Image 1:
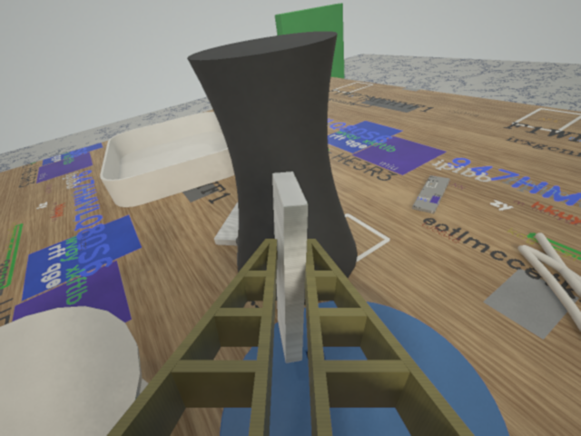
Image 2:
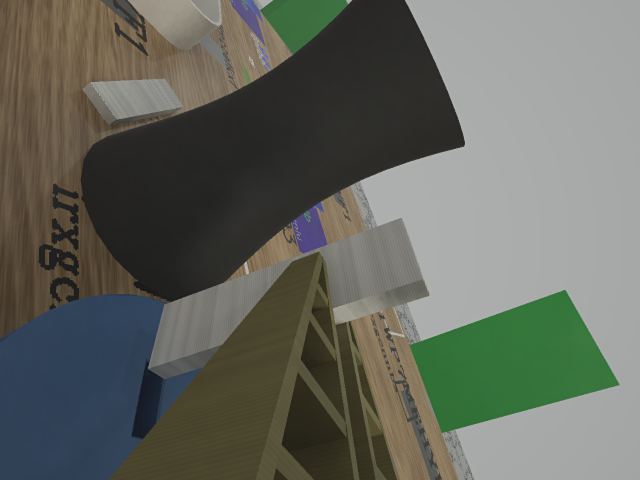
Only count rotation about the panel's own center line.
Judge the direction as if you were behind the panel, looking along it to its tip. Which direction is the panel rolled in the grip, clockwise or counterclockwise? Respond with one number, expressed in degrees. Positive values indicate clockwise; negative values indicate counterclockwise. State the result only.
-11

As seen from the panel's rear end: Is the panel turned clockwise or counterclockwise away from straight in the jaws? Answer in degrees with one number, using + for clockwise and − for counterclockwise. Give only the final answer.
-11

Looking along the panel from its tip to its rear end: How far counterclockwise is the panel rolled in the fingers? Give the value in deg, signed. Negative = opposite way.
-11

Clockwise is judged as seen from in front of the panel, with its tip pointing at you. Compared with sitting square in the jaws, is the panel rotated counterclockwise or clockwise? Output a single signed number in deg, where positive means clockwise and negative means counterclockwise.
+11
